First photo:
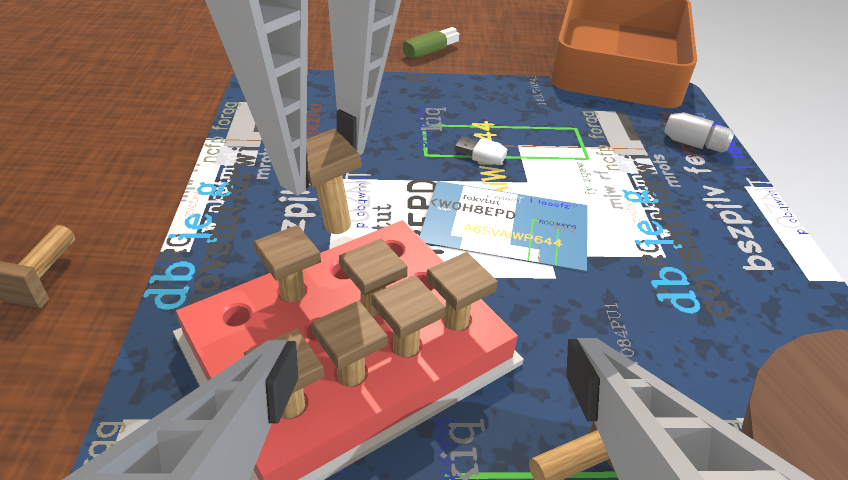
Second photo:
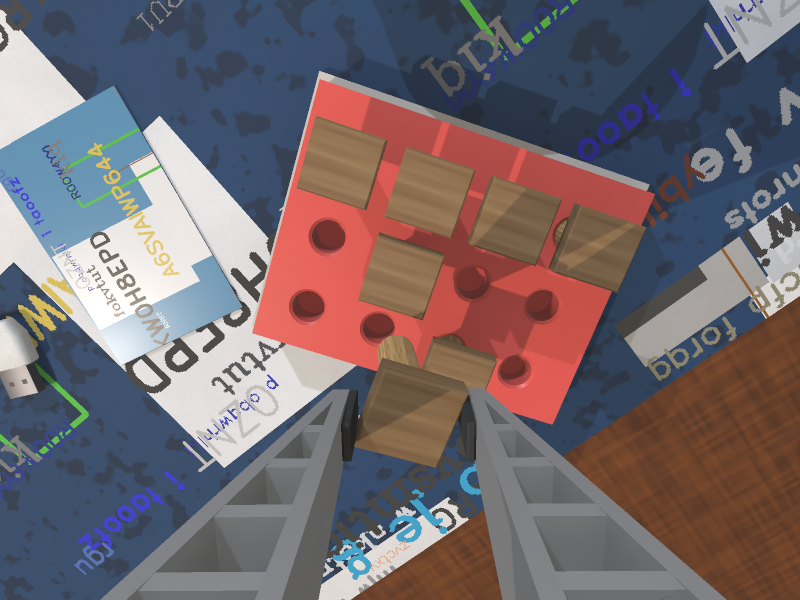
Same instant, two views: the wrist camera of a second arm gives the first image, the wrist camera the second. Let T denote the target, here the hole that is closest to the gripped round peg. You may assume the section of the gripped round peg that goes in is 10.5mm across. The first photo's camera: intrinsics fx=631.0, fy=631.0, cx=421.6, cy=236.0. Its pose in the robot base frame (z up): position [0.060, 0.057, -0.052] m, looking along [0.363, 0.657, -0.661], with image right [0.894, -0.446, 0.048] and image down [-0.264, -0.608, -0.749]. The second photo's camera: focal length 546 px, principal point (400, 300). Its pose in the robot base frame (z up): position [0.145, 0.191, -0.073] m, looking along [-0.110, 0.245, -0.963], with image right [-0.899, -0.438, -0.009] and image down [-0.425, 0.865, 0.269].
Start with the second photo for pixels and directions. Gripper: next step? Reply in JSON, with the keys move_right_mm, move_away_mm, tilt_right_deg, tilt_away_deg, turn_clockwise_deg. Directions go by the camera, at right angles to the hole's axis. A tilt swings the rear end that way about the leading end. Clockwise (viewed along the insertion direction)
{"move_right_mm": -5.9, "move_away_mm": 4.7, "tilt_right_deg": -6, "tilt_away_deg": -2, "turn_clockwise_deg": 0}

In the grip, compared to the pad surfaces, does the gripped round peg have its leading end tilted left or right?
left
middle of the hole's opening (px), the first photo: (343, 269)
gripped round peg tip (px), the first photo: (338, 225)
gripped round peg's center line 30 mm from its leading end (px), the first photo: (326, 166)
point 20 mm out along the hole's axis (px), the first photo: (342, 235)
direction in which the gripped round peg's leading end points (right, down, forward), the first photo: [0.05, 0.71, 0.70]
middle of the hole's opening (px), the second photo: (378, 329)
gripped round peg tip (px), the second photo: (395, 352)
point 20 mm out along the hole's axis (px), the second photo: (375, 350)
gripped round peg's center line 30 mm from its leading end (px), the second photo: (407, 403)
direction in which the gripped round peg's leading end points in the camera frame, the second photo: [-0.10, -0.31, 0.95]
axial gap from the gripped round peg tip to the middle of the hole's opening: 32.4 mm
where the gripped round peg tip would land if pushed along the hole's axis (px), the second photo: (397, 318)
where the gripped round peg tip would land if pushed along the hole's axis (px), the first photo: (341, 281)

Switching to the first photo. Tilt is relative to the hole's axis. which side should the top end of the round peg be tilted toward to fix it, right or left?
right
